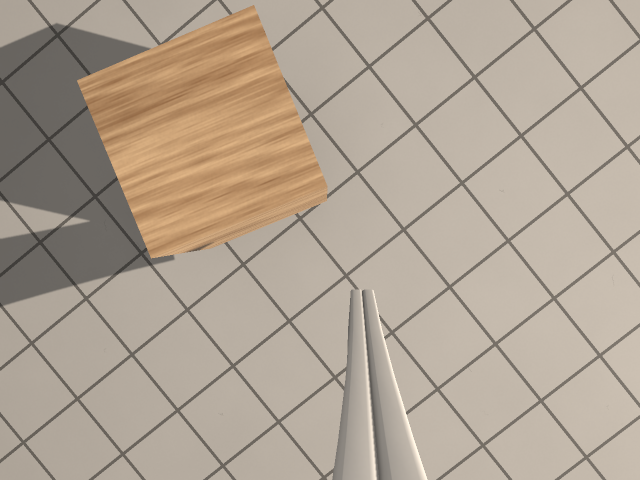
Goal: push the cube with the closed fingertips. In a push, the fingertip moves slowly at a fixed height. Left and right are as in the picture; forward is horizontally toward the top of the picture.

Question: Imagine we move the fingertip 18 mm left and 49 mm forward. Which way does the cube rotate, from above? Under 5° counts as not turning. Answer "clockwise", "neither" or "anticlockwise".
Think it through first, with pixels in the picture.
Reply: The push goes from (359, 306) to (297, 137).
In the picture, it goes mostly up.
The center of mass is at (227, 153). Projected to the push's height, it's at (206, 136).
The push's line passes right of the center of mass.
Pushing up, right of the center of mass, turns it counterclockwise.
Answer: anticlockwise
